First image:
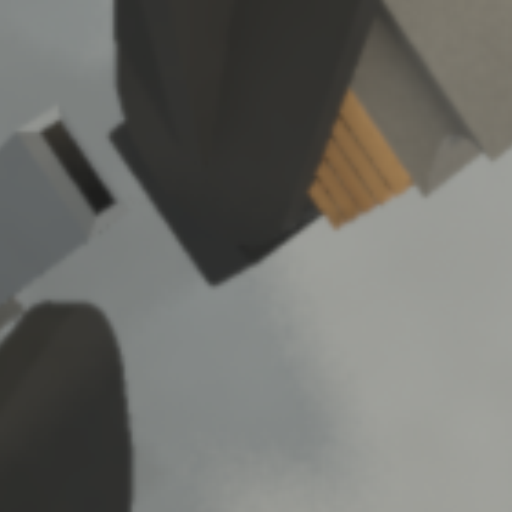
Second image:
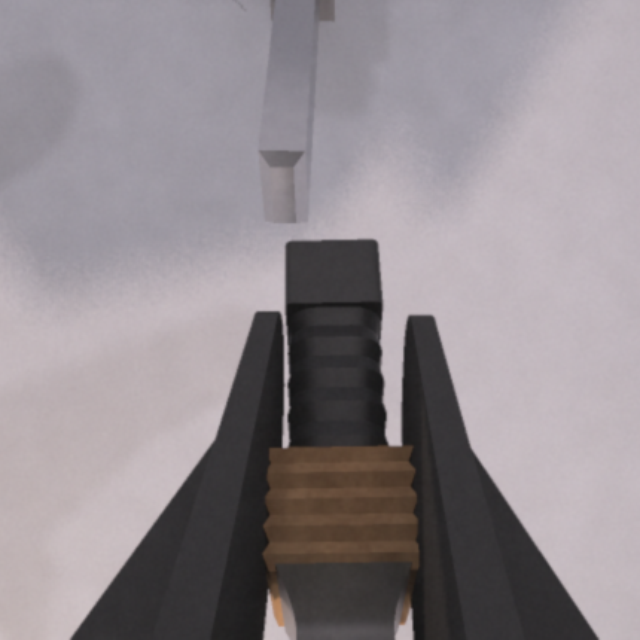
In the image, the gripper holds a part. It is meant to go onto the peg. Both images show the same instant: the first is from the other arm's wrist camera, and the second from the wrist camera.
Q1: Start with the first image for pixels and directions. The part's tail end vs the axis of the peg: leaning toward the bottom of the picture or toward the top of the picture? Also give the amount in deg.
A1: up, 1.7 degrees
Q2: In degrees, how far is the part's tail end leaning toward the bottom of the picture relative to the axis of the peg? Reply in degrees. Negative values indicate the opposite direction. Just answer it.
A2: -1.7
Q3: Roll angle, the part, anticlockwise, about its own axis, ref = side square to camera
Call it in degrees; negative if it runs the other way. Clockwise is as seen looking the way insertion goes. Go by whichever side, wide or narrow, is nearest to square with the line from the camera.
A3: 0.6
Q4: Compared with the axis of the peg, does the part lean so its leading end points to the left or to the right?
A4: left
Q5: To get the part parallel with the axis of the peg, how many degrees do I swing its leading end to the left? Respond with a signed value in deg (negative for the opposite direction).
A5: -2.5
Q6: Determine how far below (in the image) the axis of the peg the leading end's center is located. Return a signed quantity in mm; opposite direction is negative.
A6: 2.1
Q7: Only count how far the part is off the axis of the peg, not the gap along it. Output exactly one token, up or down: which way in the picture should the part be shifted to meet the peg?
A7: up
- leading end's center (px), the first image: (196, 186)
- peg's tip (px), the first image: (78, 167)
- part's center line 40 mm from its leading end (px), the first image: (413, 40)
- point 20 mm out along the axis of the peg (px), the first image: (151, 105)
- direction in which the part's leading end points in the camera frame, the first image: [-0.57, 0.33, 0.76]
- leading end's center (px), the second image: (331, 284)
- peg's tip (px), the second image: (283, 196)
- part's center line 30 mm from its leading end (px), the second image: (339, 524)
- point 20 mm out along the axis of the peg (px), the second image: (272, 334)
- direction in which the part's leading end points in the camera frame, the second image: [0.00, -0.76, 0.65]
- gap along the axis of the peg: 7.1 mm
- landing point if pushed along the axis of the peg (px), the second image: (333, 239)
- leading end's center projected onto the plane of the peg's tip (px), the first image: (169, 205)
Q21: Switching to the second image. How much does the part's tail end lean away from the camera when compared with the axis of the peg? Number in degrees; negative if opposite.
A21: 0.3
